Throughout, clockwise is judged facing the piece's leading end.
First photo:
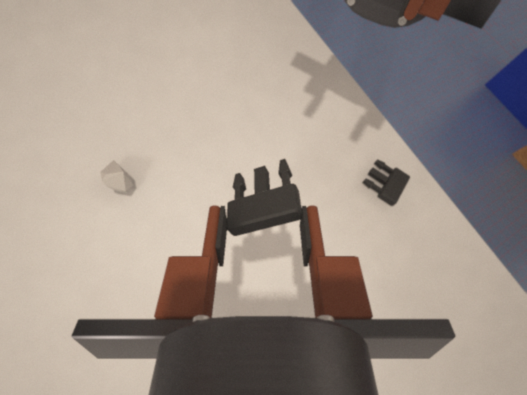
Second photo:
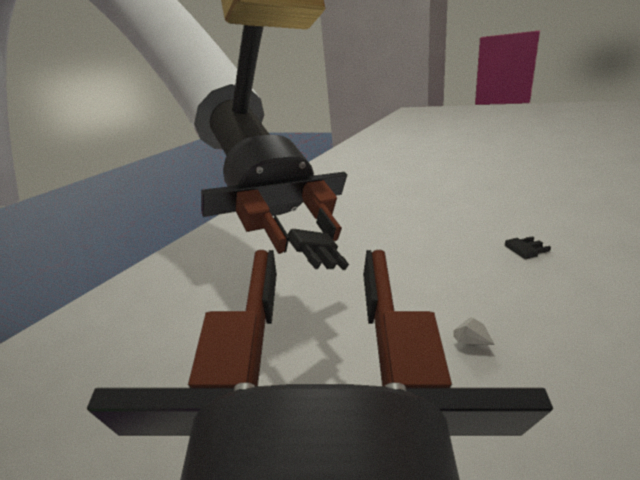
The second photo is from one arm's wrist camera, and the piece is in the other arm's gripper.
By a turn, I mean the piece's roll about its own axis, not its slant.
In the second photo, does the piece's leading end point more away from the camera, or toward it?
Toward
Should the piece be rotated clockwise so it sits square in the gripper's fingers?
No
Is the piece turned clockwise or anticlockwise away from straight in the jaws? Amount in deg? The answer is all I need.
Clockwise, 22 degrees
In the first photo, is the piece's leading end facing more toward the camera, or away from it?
Away
